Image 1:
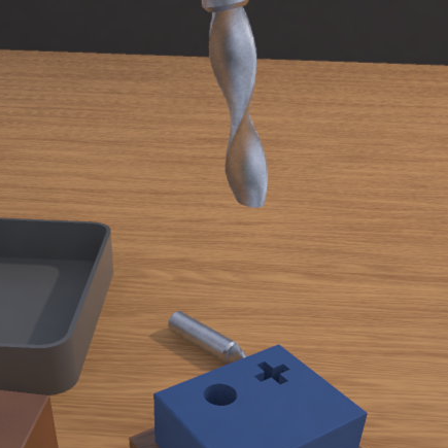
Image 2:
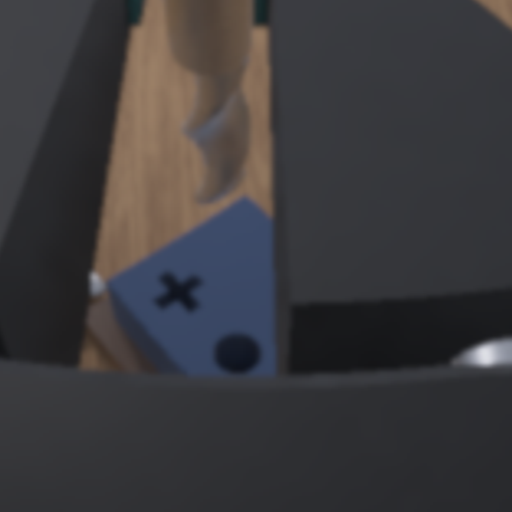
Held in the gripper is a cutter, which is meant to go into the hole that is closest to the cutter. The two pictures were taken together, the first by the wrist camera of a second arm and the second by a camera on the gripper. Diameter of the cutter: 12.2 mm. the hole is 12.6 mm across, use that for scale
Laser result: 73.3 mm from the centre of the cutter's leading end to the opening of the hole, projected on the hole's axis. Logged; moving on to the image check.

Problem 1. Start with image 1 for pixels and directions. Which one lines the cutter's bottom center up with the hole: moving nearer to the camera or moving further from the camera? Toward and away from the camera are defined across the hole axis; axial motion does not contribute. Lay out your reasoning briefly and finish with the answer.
Image 1: bottom at (250,201), hole at (220,394)
Image 2: bottom at (220,185), hole at (237,353)
Let g be the gap along the axis, d the offset away from image 1's camera, and s the offset to the right in image 1
s ≈ 5.4 mm
In image 1 it looks 58.1 mm out along the axis: 0.76 g + 0.65 d - 0.01 s = 58.1
In image 2 it looks -3.4 mm across the axis (right is positive): -1.0 d - 0.03 s = -3.4
Solving: g = 73.7 mm, d = 3.2 mm
Final answer: nearer
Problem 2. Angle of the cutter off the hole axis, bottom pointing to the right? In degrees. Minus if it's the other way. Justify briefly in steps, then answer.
Bottom at (250,201)
50 mm back along its center line: (227,11)
If it were straight, that would be at (265,9)
The difference has a component of 37.5 px to the left
At about 4.01 px/mm, that's 37.5 / 4.01 = 9.4 mm
Its rear end leans asin(9.4 / 50) = 11° that way, so its bottom points to the right
Final answer: 11
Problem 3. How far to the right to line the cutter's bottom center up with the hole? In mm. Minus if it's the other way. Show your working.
Bottom at (250,201), hole at (220,394)
Gap along the axis ≈ 73.3 mm
Pushed straight in, it lands at (235,389)
Its miss has a component of 14.4 px to the right
Scale that way ≈ 2.69 px/mm
Offset = 14.4 / 2.69 = 5.4 mm
Final answer: -5.4
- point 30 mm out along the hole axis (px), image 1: (224,327)
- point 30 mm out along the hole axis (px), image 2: (237,304)
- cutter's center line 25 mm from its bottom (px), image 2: (216,127)
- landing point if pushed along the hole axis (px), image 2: (224,336)
